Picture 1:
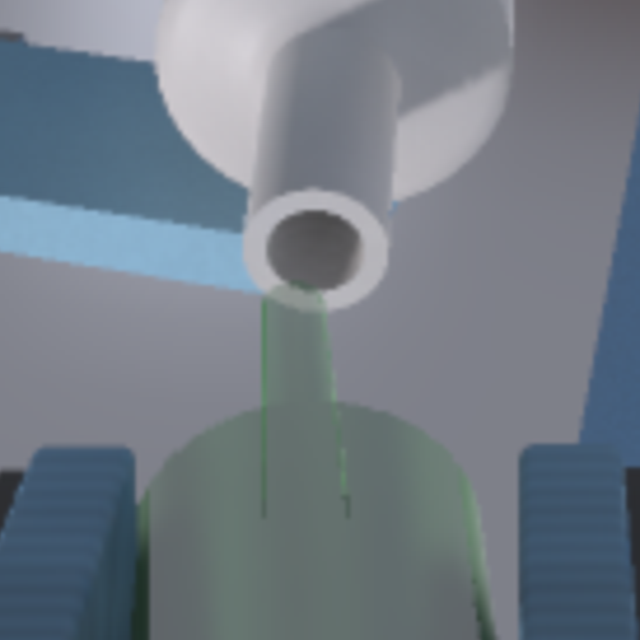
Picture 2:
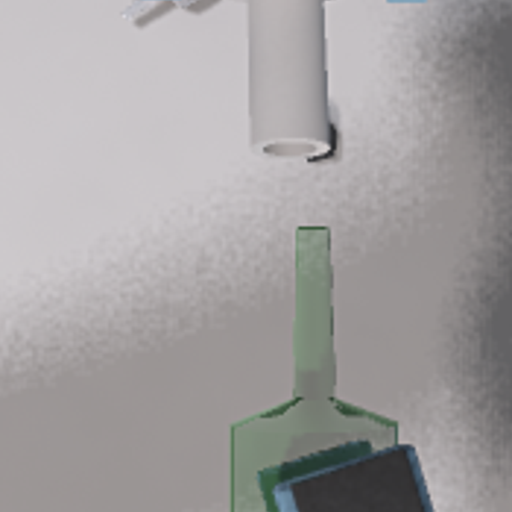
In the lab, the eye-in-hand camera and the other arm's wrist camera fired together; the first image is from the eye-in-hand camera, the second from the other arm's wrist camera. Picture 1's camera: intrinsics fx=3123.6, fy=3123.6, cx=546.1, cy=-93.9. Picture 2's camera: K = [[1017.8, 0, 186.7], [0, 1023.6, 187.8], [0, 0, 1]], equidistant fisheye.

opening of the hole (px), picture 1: (315, 251)
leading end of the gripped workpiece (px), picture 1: (293, 306)
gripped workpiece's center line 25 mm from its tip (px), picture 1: (308, 560)
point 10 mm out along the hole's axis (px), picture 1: (306, 339)
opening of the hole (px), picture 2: (289, 149)
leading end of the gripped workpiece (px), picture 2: (312, 227)
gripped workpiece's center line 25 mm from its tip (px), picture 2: (314, 437)
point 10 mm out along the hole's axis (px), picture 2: (291, 229)
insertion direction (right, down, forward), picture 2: [0.00, -0.97, 0.22]
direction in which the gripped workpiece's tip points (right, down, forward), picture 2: [0.00, -0.99, 0.13]
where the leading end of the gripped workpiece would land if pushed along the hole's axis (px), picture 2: (310, 147)
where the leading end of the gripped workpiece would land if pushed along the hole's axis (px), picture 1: (302, 220)
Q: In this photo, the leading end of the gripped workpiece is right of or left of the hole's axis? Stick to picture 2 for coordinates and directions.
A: right
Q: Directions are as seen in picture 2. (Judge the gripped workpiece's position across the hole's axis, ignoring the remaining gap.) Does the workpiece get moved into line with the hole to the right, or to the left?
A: left
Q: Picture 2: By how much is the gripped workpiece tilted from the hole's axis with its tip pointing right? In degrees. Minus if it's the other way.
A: 1
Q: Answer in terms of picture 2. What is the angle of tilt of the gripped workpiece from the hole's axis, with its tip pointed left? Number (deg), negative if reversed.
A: -1
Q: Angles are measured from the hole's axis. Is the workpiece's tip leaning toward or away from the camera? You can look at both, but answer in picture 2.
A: It's leaning toward the camera.
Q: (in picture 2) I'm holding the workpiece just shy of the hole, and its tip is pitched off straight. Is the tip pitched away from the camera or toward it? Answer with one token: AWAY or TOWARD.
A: TOWARD
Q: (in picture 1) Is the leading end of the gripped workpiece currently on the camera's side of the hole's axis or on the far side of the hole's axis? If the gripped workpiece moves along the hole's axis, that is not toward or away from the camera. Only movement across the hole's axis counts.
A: camera's side
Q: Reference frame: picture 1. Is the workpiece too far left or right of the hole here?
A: left
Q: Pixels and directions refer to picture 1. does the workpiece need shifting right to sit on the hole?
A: yes
